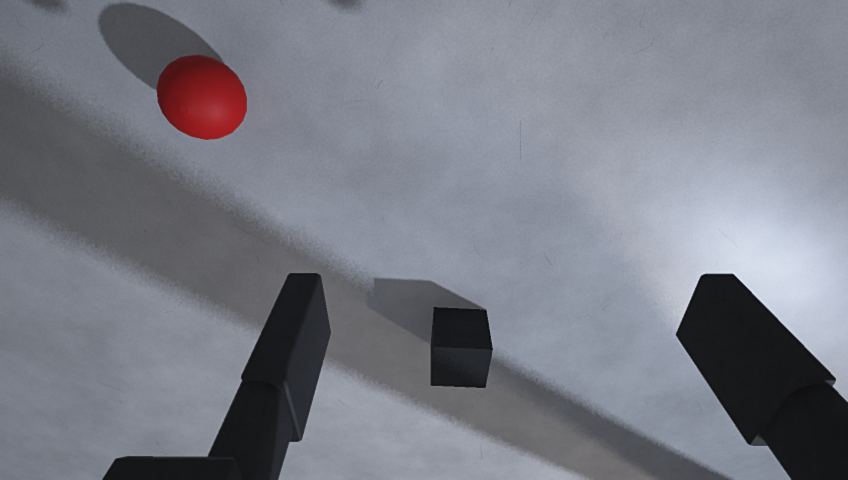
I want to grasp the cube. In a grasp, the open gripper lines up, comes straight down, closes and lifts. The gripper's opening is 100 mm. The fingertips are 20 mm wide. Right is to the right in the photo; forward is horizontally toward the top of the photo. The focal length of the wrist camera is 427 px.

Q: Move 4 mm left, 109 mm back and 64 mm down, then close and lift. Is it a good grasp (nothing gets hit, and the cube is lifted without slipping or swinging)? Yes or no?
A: No
